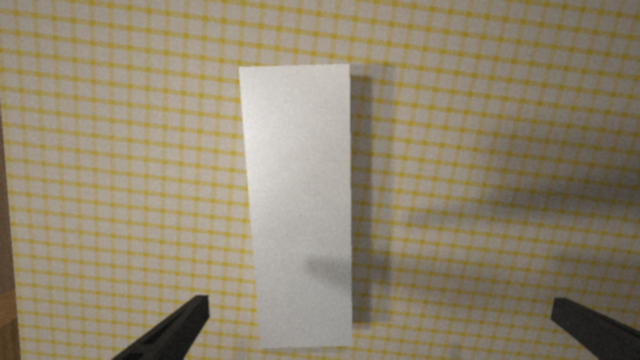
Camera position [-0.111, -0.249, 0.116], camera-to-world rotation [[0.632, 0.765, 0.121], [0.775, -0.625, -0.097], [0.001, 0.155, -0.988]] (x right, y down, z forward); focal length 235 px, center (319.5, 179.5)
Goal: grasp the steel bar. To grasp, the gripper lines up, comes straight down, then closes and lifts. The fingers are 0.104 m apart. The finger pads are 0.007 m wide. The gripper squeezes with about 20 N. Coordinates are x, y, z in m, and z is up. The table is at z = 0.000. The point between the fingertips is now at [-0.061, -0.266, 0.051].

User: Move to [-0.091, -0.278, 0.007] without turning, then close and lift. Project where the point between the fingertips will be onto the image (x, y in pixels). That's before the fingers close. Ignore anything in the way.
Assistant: [300, 213]

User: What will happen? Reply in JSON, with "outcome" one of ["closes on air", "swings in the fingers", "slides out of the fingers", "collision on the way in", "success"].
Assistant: {"outcome": "success"}

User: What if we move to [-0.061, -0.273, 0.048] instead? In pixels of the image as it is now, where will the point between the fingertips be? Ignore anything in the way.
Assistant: [360, 313]
